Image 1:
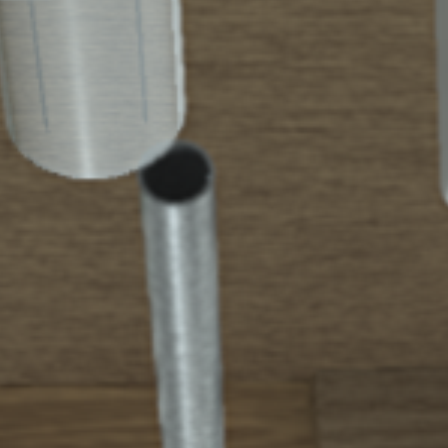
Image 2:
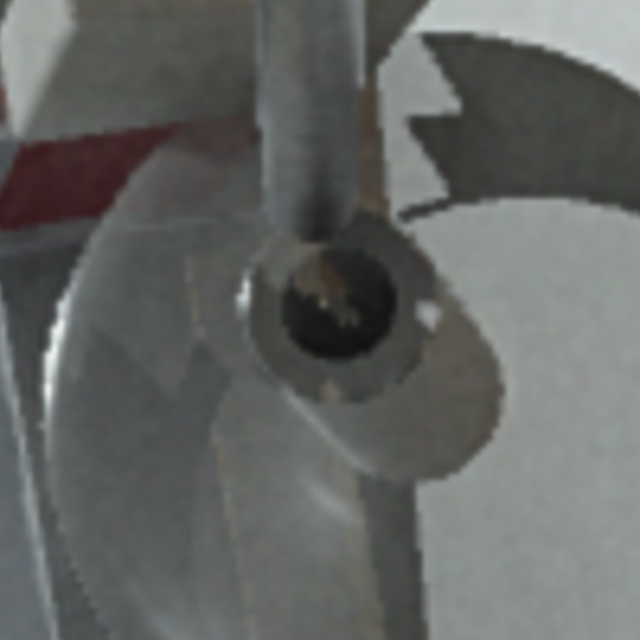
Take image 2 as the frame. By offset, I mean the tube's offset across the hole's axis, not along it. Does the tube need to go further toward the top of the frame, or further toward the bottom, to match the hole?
Further toward the bottom
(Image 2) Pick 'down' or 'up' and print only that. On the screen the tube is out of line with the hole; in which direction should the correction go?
down
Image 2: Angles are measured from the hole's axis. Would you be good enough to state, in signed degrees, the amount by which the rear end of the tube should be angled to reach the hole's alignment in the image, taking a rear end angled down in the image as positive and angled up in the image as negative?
+2°
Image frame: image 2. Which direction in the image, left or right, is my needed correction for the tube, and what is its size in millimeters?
Right, 0.7 mm
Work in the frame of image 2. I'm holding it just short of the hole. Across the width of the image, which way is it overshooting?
To the left.
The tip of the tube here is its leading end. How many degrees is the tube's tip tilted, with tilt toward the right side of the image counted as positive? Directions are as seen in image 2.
-9°
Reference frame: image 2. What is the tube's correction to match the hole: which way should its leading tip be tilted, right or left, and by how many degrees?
Right, 9 degrees
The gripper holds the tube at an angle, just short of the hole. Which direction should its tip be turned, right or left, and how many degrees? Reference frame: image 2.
Right, 9 degrees
